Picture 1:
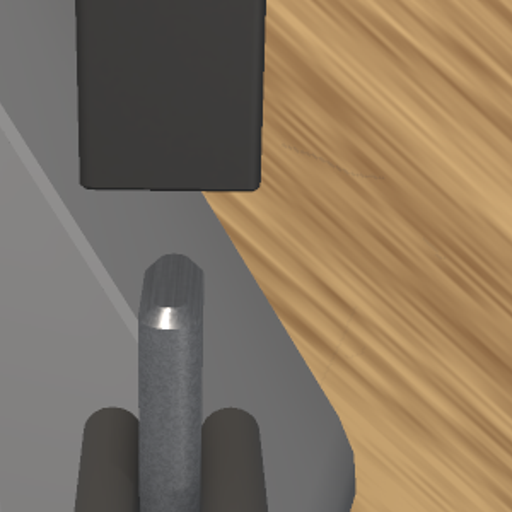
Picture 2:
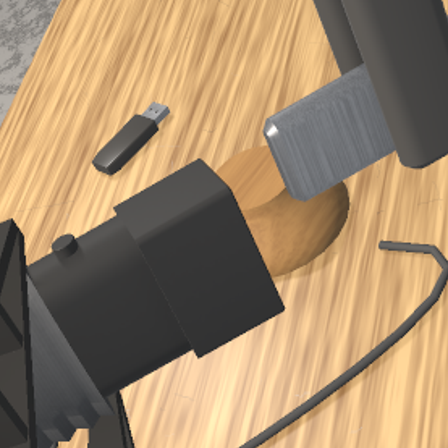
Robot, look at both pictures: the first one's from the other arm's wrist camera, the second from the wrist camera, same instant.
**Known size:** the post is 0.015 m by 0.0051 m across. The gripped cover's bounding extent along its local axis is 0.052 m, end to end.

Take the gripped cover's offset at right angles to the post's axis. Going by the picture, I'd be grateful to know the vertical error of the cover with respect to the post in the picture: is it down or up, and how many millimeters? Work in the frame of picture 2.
Down, 6.5 mm
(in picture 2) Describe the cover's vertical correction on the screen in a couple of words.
Move it up
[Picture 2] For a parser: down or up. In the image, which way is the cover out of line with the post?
down
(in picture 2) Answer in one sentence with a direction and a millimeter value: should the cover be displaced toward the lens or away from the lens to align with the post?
It should be displaced 3.6 mm toward the lens.
